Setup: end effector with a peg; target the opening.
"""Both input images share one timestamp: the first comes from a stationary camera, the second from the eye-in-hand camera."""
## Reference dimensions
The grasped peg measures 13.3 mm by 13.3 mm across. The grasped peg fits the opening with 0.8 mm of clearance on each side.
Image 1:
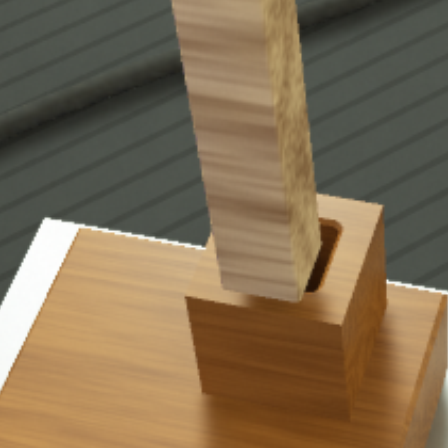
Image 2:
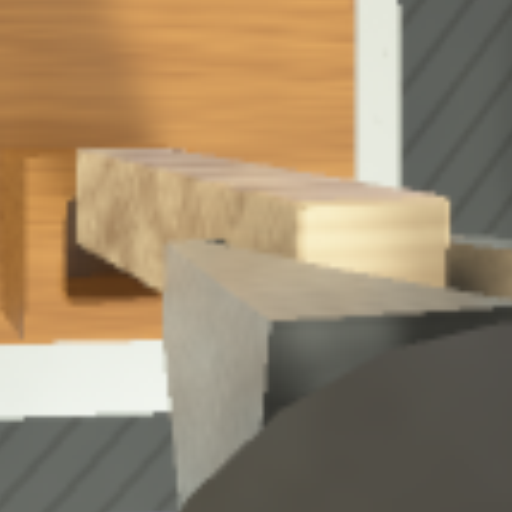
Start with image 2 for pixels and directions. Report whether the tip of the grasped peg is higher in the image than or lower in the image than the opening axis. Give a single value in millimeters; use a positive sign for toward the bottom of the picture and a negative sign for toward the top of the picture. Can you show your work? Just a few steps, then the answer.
Tip at (121, 195), opening at (117, 248)
Gap along the axis ≈ 4.9 mm
Pushed straight in, it lands at (114, 193)
Its miss has a component of 55.3 px toward the top of the picture
Scale that way ≈ 6.91 px/mm
Offset = 55.3 / 6.91 = 8.0 mm
=> -8.0

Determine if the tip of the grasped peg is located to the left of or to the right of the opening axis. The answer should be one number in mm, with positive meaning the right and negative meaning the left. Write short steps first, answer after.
Tip at (121, 195), opening at (117, 248)
Gap along the axis ≈ 4.9 mm
Pushed straight in, it lands at (114, 193)
Its miss has a component of 3.1 px to the left
Scale that way ≈ 6.75 px/mm
Offset = 3.1 / 6.75 = 0.5 mm
=> -0.5

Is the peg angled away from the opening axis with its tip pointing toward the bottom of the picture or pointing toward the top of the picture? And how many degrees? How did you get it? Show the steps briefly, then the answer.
Tip at (121, 195)
50 mm back along its center line: (231, 234)
If it were straight, that would be at (224, 233)
The difference has a component of 0.3 px toward the bottom of the picture
At about 9.56 px/mm, that's 0.3 / 9.56 = 0.0 mm
Its tail end leans asin(0.0 / 50) = 0° that way
=> 0 degrees

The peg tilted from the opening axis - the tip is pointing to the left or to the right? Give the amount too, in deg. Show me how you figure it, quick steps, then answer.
Tip at (121, 195)
50 mm back along its center line: (231, 234)
If it were straight, that would be at (224, 233)
The difference has a component of 7.5 px to the right
At about 9.08 px/mm, that's 7.5 / 9.08 = 0.8 mm
Its tail end leans asin(0.8 / 50) = 1° that way, so its tip points to the left
=> 1 degree left
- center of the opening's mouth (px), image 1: (285, 249)
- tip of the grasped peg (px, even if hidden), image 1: (272, 266)
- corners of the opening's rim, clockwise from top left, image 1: (256, 209), (340, 224), (316, 290), (230, 275)
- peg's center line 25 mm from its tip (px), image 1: (257, 160)
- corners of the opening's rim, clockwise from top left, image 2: (66, 197), (167, 195), (165, 297), (65, 300)
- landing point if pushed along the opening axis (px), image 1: (274, 285)

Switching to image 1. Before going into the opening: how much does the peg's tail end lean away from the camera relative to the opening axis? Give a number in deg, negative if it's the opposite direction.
0
